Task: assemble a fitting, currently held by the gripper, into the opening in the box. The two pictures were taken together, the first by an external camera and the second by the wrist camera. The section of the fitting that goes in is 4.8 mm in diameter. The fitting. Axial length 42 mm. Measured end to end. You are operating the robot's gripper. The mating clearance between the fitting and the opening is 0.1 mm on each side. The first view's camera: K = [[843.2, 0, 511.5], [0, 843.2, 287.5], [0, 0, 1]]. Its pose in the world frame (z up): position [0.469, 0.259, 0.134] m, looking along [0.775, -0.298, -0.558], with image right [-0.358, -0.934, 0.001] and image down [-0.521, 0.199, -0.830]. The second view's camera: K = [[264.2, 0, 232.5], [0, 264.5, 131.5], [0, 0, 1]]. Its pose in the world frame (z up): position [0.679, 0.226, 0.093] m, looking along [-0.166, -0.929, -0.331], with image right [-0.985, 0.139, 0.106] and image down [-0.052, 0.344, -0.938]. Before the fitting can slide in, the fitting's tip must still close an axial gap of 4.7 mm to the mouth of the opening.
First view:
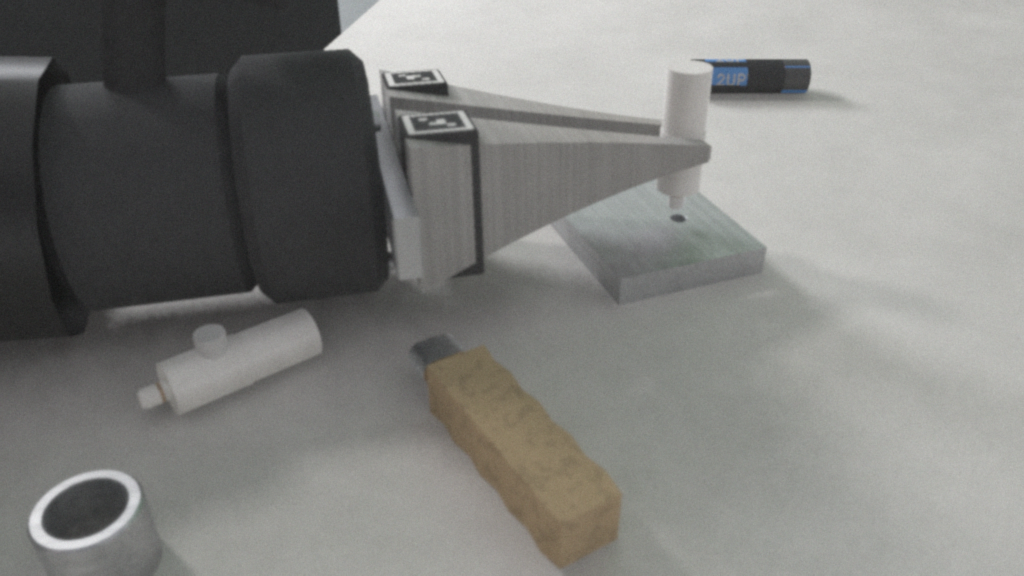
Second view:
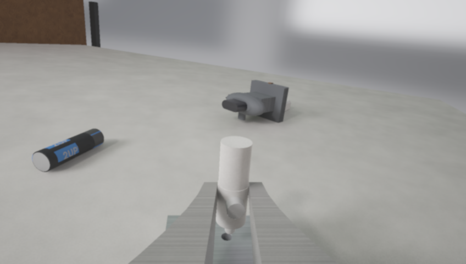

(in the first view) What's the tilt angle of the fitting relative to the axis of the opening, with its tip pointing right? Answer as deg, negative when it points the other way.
1.1
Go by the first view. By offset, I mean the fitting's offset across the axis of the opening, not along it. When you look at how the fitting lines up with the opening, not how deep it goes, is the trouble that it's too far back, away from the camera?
No
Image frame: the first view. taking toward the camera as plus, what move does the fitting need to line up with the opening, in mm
-1.7 mm
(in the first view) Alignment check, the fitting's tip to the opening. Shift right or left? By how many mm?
right, 1.3 mm
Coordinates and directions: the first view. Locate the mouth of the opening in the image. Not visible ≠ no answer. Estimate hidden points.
(678,218)
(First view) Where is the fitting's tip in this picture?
(675,206)
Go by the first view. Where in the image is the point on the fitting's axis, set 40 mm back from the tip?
(689,74)
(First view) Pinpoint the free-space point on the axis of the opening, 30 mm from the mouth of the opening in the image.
(690,125)
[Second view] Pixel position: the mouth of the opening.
(226,236)
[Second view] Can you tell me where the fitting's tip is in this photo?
(229,231)
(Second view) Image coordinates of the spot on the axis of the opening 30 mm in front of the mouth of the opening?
(233,178)
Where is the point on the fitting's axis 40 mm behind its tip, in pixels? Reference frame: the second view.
(236,147)
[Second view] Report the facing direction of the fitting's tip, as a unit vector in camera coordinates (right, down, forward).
[-0.07, 0.94, 0.33]
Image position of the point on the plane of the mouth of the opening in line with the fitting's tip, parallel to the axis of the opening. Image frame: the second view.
(228,239)
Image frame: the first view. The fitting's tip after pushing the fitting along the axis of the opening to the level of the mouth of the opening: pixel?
(673,220)
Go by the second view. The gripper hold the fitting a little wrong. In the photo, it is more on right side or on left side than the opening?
Right side
